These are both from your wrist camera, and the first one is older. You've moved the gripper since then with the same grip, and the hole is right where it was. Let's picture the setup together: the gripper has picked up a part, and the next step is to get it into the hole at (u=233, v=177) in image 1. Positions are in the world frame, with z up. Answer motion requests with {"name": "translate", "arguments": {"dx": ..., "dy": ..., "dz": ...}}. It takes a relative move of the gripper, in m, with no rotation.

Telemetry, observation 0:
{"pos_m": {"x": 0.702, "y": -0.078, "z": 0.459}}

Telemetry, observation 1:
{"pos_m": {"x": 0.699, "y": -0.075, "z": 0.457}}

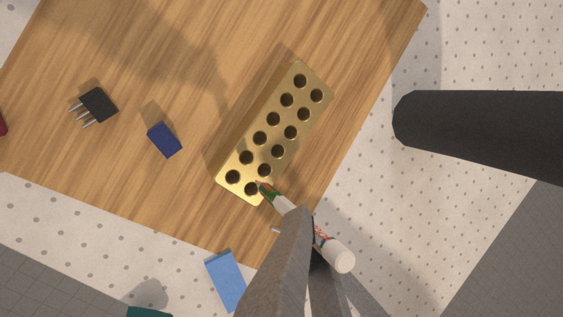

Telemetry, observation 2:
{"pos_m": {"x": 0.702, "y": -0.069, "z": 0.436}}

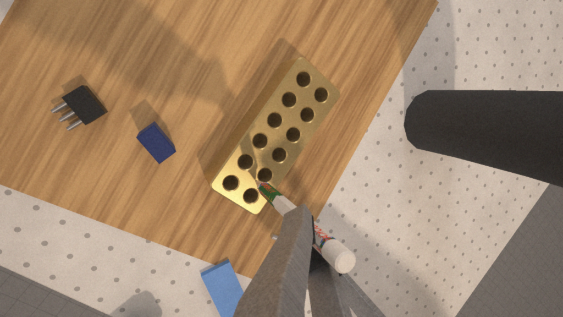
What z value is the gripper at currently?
0.436 m
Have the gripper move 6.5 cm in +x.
{"name": "translate", "arguments": {"dx": 0.065, "dy": 0.000, "dz": 0.000}}
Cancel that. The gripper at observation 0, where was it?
{"x": 0.702, "y": -0.078, "z": 0.459}
